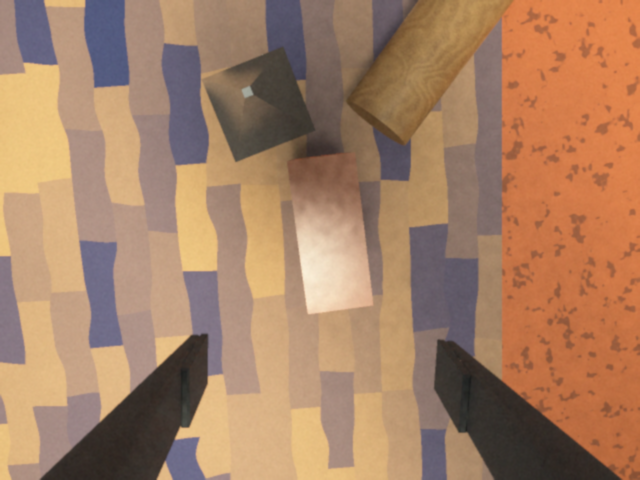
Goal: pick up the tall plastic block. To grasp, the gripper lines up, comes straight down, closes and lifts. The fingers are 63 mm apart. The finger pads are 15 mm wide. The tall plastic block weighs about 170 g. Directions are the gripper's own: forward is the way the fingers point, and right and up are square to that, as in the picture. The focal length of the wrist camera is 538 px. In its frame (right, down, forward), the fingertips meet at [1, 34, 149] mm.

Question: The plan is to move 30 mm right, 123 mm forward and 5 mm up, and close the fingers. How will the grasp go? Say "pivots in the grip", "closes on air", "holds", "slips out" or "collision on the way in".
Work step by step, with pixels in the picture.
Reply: Open fingertips: [310, 260] and [435, 263]
Their height above the table: 64 mm
Way in: a finger hits the tall plastic block at [310, 286].
Answer: collision on the way in

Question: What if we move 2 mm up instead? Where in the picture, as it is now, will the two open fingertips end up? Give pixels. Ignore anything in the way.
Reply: [208, 349] and [435, 355]

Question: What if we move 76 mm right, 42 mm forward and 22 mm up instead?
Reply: [447, 259] and [623, 264]

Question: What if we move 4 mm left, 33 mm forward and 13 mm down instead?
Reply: [212, 358] and [396, 362]

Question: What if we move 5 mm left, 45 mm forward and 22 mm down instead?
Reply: [214, 369] and [386, 373]

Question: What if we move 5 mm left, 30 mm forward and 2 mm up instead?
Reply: [210, 318] and [400, 323]

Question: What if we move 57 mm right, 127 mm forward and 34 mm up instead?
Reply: [366, 201] and [490, 205]

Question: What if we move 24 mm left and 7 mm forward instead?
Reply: [129, 347] and [348, 352]
